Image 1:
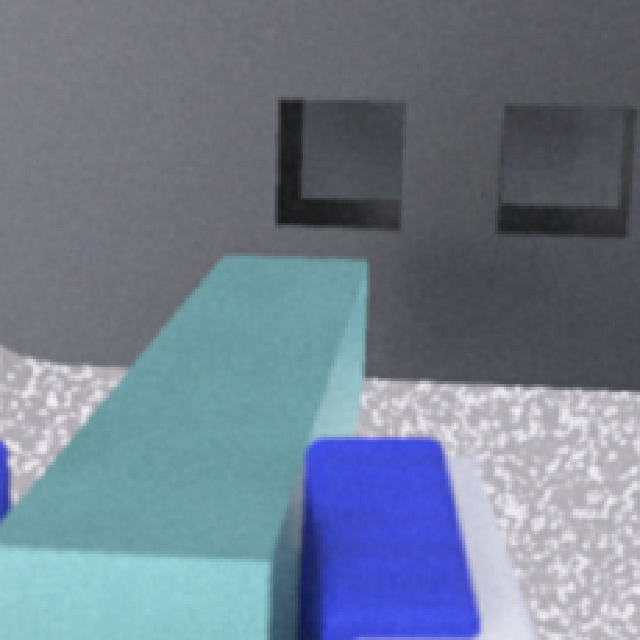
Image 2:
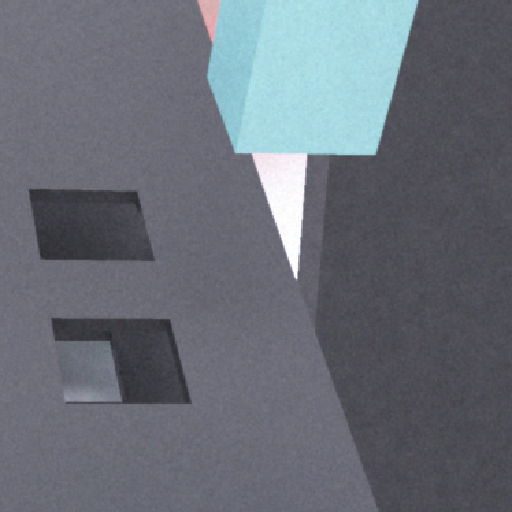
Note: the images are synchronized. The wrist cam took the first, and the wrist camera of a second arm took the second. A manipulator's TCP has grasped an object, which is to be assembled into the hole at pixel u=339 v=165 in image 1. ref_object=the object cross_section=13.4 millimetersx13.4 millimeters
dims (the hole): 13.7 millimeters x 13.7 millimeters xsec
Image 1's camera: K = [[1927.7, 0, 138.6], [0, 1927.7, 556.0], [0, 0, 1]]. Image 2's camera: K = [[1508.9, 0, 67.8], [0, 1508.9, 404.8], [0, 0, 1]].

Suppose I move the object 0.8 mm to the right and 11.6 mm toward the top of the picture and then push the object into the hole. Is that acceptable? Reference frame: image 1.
No. Swing the object's back end 2 degrees to the left, pivoting on its leading end. Then make that move, and guide it straight in.
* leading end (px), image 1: (293, 329)
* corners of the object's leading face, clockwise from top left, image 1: (224, 255), (368, 260), (362, 401), (221, 396)
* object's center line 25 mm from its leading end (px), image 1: (268, 382)
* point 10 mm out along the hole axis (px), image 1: (330, 176)
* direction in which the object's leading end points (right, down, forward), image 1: [0.16, -0.29, 0.94]
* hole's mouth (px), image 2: (119, 359)
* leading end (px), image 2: (289, 114)
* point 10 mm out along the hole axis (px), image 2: (133, 289)
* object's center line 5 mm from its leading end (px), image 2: (299, 68)
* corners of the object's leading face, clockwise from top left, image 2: (207, 76), (338, 79), (375, 154), (235, 153)
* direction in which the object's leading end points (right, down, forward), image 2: [-0.10, 0.74, 0.67]
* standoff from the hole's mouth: 32.6 mm
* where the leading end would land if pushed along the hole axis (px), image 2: (223, 364)
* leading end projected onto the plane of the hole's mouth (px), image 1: (329, 272)
